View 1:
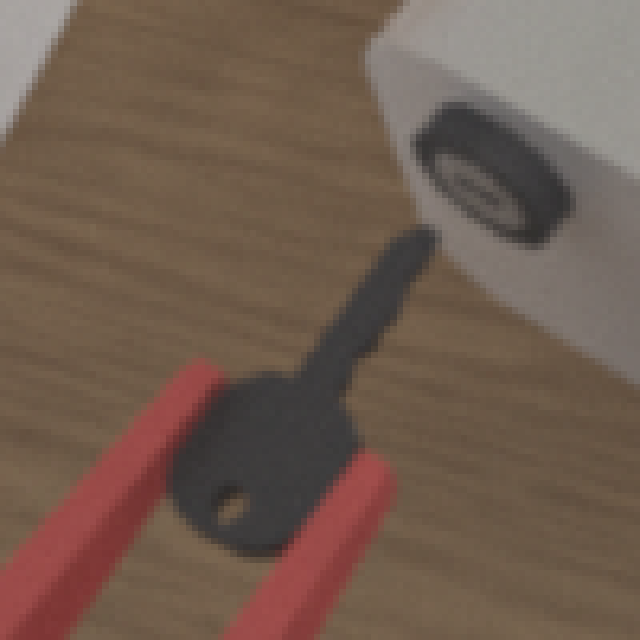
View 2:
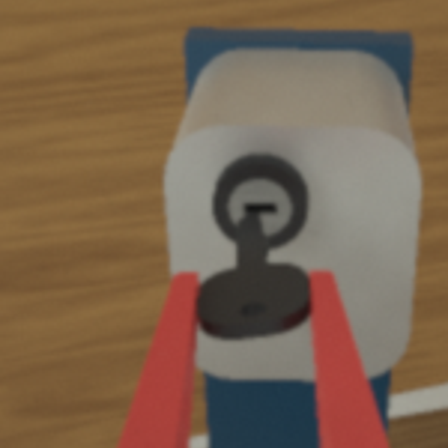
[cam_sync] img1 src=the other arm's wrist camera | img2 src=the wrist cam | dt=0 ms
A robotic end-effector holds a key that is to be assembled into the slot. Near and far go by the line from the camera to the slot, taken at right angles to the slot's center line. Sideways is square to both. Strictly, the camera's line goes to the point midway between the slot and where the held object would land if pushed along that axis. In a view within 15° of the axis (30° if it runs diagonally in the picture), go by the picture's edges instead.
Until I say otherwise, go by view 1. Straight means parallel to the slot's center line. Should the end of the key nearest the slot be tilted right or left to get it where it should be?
right
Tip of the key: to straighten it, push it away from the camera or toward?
Toward
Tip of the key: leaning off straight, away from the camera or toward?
Away
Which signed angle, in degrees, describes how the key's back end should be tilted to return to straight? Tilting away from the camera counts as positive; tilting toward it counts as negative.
+2°
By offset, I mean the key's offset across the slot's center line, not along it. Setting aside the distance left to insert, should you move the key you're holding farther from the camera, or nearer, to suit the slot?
Farther
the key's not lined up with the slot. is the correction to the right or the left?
to the right
